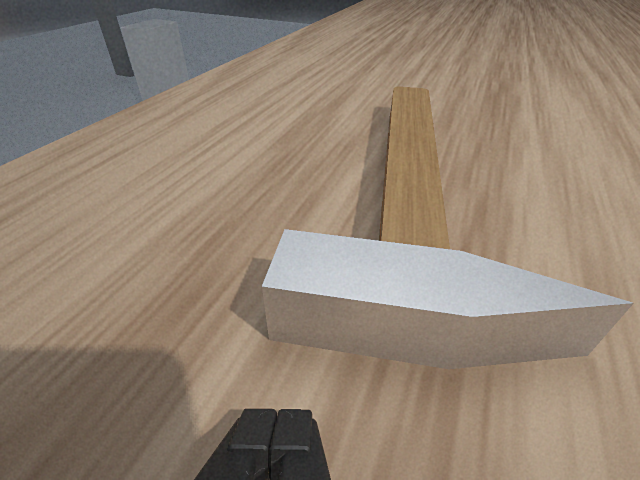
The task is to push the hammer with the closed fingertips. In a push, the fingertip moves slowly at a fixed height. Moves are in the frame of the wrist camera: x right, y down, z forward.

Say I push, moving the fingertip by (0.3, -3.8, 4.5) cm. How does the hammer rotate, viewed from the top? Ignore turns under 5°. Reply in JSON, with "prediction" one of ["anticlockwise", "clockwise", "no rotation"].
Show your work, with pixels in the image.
The push goes from (277, 423) to (300, 259).
In the image, it goes mostly up.
The center of mass is at (402, 279). Projected to the push's height, it's at (400, 290).
The push's line passes left of the center of mass.
Pushing up, left of the center of mass, turns it clockwise.
Answer: {"prediction": "clockwise"}
